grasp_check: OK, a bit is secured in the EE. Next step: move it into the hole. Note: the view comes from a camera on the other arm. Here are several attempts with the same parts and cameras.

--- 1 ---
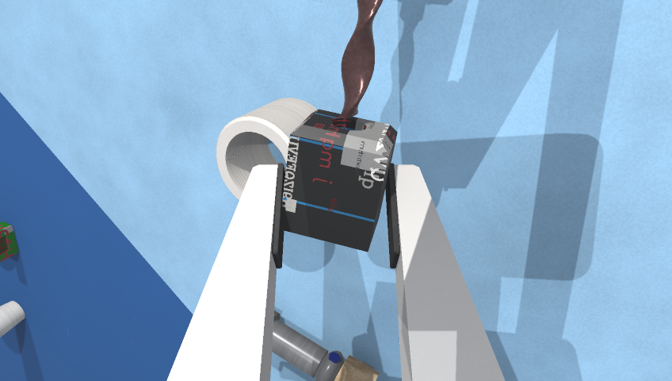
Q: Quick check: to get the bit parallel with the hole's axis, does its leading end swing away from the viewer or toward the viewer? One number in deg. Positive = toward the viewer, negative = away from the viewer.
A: 0
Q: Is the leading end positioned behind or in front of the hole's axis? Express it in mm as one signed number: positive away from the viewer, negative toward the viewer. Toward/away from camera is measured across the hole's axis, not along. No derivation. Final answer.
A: +2
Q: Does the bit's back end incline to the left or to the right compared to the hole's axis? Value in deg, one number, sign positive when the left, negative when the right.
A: 0
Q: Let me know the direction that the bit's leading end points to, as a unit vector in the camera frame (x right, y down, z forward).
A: [-0.15, 0.89, 0.44]
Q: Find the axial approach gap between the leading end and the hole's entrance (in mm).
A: 2

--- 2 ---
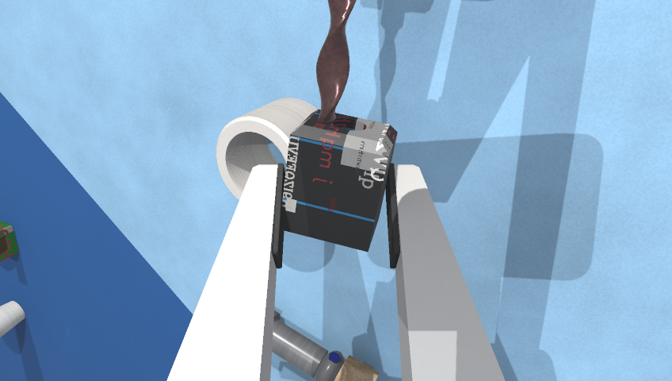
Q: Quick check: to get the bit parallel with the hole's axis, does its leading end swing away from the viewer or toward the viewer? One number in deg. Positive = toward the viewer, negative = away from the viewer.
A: 0
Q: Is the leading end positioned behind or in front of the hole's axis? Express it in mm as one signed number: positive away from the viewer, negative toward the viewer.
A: +1
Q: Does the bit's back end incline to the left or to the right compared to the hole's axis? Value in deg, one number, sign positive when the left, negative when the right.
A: +2
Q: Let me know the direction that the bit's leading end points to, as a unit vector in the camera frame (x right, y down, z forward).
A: [-0.12, 0.89, 0.44]
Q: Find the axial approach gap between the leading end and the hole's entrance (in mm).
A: 0

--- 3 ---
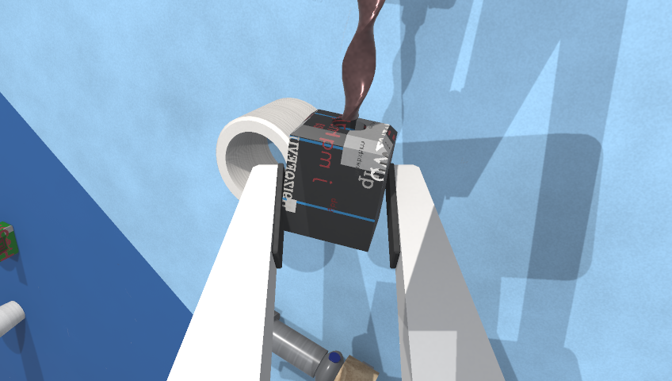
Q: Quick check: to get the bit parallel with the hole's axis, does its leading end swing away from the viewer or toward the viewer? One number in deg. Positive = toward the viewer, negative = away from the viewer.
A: 0
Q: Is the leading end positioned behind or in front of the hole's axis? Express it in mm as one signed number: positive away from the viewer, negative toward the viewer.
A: 0
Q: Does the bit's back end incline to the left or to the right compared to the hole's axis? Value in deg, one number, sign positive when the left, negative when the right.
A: 0
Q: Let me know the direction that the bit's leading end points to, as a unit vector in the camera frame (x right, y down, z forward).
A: [-0.15, 0.89, 0.44]
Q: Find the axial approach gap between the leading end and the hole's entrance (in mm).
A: 2
